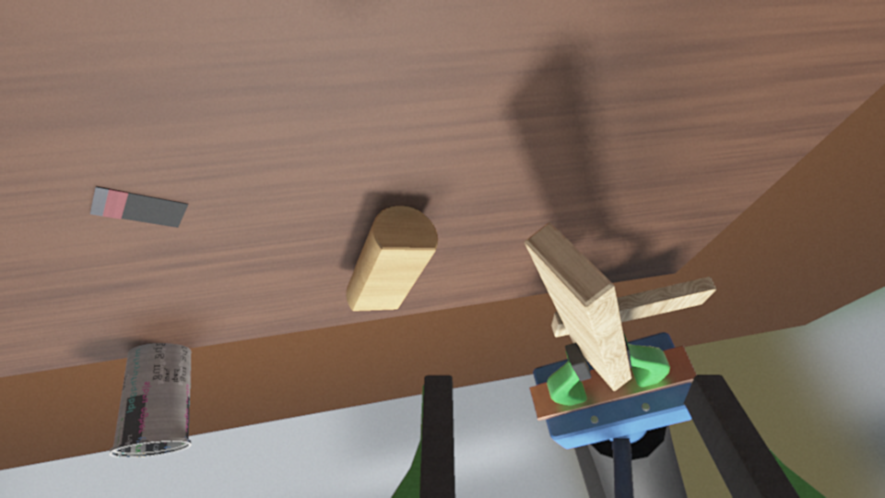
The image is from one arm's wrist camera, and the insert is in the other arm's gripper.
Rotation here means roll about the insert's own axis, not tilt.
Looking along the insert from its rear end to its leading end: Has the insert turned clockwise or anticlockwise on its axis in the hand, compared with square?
Clockwise

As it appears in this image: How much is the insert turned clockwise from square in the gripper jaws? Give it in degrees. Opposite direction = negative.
-22

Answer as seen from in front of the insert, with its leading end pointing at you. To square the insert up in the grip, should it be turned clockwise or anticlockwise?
Clockwise
